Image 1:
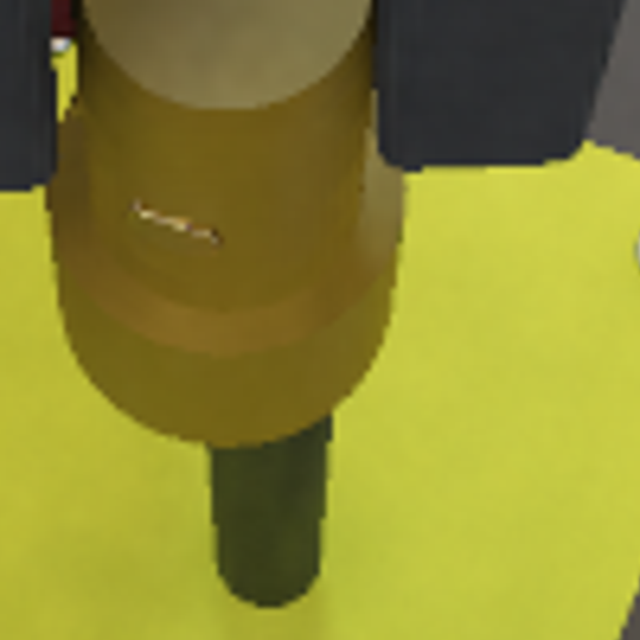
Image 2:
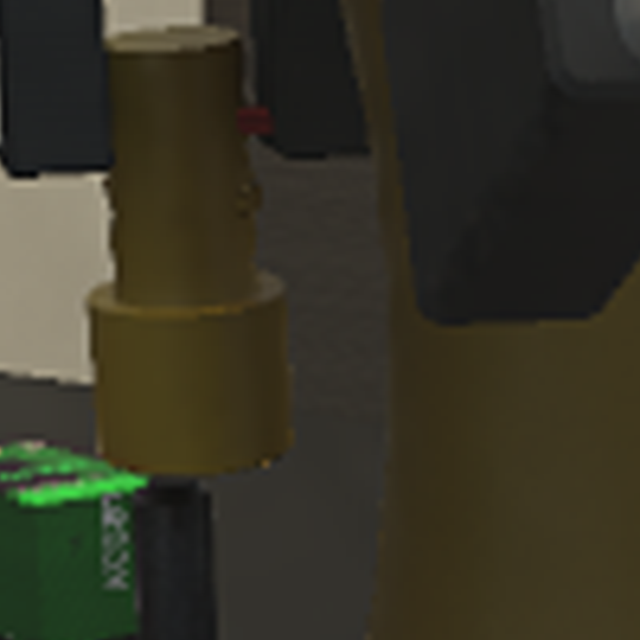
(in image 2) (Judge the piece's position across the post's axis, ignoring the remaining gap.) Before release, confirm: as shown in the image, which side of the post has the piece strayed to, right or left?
Right

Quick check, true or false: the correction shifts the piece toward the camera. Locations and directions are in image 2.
False

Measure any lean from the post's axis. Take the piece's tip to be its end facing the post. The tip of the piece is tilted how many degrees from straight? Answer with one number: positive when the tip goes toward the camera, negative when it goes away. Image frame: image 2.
-6°
